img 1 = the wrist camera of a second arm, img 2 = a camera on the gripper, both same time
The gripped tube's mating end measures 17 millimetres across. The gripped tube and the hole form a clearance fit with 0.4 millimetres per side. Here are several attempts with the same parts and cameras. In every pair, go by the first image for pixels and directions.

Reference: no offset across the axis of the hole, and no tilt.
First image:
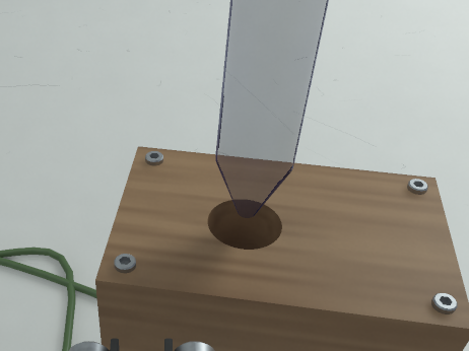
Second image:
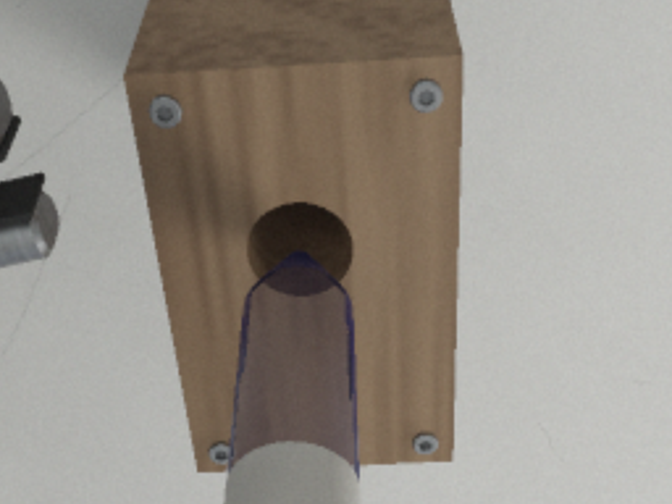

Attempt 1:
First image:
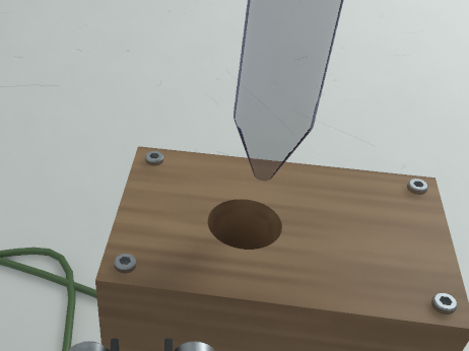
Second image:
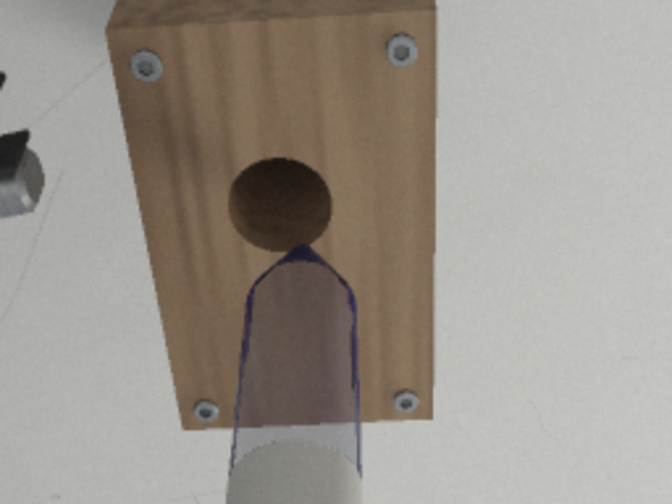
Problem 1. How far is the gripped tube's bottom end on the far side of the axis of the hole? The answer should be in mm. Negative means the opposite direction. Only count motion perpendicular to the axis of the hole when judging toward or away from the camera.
4.0

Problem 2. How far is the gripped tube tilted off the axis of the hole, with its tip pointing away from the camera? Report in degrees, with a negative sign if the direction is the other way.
0
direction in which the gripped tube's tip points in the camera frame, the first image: [-0.02, 0.70, 0.71]

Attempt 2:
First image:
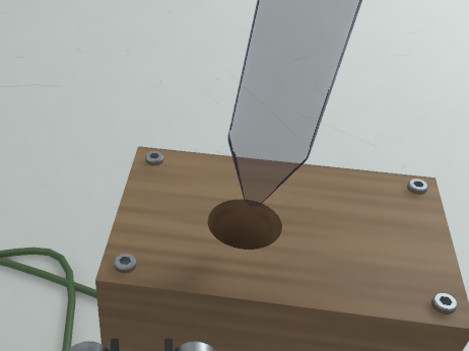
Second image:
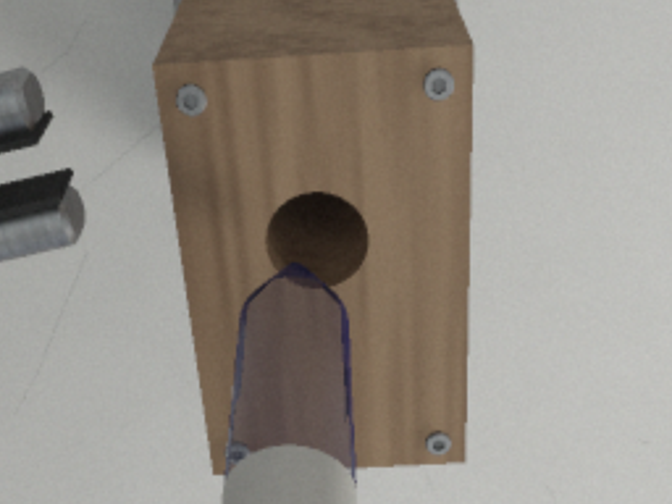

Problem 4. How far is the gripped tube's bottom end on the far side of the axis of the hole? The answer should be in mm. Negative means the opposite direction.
-3.6
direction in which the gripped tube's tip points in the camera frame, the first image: [-0.10, 0.70, 0.71]

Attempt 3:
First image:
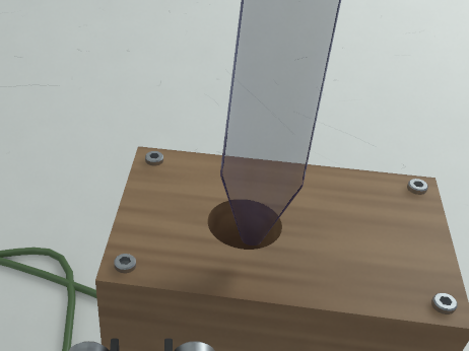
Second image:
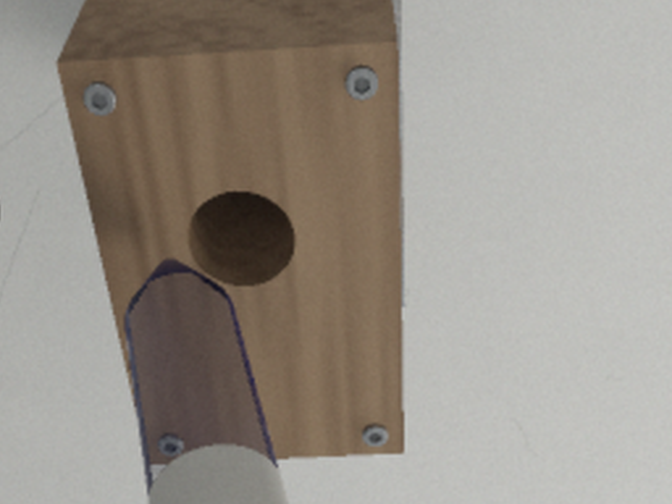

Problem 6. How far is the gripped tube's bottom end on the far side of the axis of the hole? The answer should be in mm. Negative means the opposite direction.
-11.4

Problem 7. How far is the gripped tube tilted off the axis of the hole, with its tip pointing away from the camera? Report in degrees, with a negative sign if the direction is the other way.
-12
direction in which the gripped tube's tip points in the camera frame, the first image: [-0.06, 0.84, 0.55]

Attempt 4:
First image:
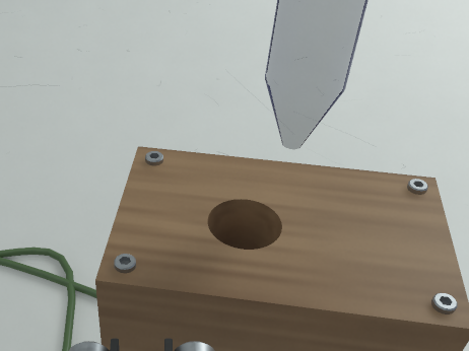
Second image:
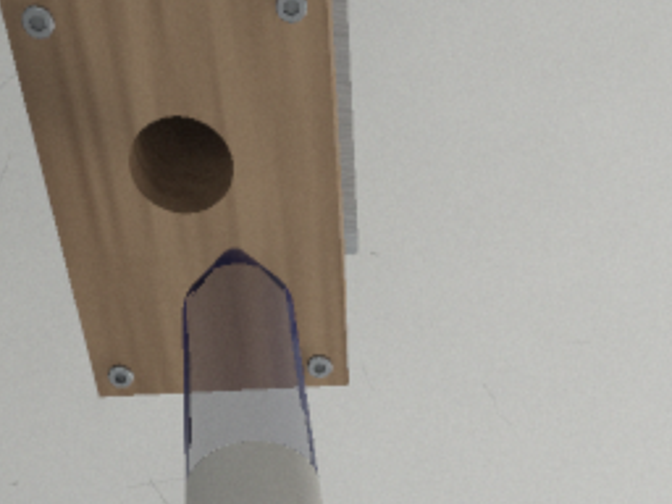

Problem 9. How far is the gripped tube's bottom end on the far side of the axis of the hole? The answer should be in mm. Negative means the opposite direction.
9.7

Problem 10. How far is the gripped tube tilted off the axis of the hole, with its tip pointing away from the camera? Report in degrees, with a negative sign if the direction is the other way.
-6
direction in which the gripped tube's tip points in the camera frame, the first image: [-0.05, 0.77, 0.63]

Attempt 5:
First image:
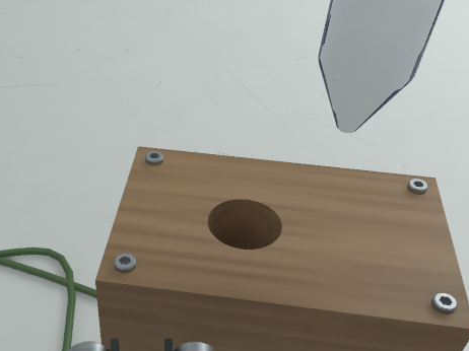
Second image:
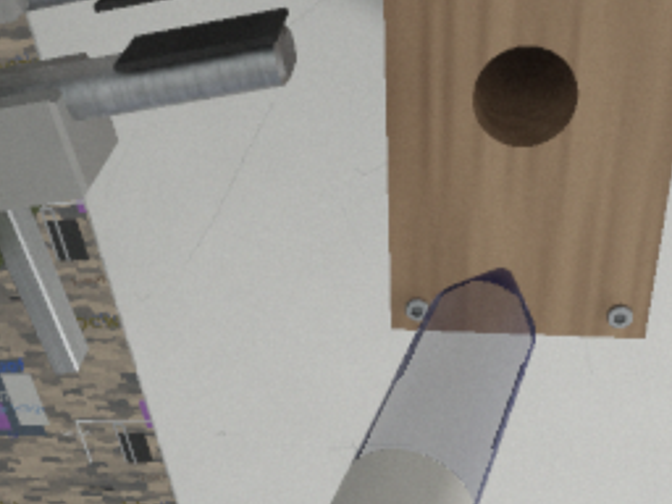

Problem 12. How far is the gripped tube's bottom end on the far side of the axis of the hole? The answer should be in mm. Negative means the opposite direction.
0.0

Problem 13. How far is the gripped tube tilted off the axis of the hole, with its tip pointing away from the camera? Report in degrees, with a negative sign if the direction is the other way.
10
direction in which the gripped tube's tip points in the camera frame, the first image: [0.03, 0.58, 0.82]
